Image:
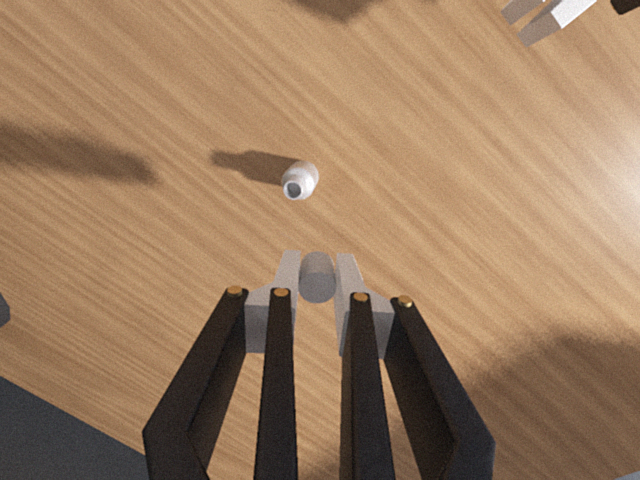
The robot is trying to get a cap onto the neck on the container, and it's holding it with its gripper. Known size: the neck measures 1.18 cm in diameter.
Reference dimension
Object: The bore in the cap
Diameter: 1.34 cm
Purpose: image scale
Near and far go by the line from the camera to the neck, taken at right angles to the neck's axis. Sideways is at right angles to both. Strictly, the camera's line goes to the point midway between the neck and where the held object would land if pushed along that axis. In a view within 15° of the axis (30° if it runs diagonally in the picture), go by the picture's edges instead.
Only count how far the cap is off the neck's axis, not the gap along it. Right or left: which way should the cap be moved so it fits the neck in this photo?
left

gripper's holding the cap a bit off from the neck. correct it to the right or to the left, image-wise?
to the left

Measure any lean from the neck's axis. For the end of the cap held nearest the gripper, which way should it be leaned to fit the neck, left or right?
left

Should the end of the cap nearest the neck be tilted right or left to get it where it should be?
right

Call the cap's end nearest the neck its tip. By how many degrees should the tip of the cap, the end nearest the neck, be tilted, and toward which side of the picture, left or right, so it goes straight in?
7.2° to the right

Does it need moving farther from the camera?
No.

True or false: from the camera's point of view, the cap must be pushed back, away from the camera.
False
